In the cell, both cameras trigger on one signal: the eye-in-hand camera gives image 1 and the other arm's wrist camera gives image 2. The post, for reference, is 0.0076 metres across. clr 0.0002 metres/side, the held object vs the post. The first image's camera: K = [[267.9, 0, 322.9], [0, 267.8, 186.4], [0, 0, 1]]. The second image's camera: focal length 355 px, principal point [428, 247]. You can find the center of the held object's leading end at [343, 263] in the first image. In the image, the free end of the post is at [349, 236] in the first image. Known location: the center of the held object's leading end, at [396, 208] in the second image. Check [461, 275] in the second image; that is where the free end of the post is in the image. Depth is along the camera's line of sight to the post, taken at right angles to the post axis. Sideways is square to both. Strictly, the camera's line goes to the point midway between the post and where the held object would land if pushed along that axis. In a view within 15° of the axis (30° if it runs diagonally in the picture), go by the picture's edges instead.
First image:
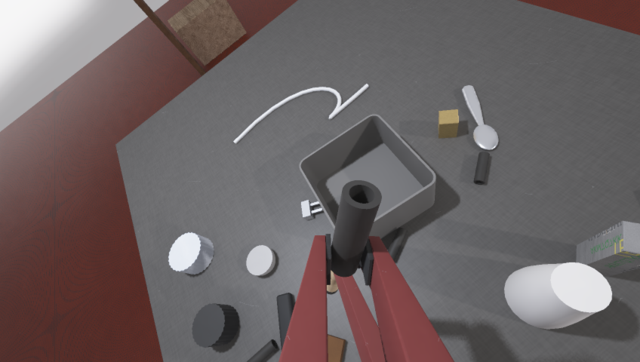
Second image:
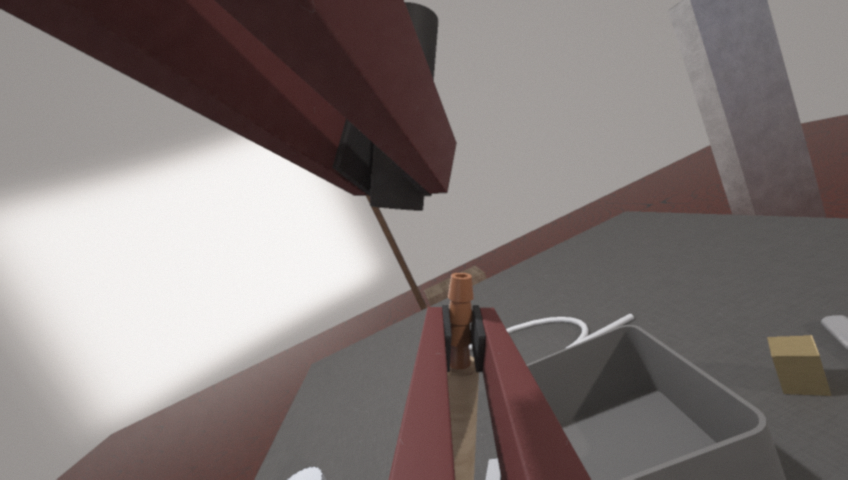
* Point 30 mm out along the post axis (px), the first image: [361, 206]
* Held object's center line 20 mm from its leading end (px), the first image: [350, 235]
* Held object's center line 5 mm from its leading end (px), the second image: [398, 187]
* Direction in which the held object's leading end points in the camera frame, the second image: [-0.08, 0.99, 0.08]
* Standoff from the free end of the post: 2.1 cm
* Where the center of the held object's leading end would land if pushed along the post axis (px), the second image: [397, 296]
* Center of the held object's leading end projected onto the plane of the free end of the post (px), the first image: [336, 279]
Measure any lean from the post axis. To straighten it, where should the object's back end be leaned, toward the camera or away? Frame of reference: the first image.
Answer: It should be leaned toward the camera.
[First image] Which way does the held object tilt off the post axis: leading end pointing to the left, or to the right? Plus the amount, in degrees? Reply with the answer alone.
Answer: 4° right
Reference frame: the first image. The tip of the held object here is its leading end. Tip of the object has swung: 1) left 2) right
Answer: 2
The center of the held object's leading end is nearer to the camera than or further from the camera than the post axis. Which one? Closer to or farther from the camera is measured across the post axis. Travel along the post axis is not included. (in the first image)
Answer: Nearer
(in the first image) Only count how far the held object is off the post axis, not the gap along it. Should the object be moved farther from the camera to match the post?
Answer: Yes
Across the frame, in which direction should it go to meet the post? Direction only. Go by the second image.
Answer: right
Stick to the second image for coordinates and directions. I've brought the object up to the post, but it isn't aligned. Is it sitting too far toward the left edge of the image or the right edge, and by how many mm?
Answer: The left edge, 17 mm
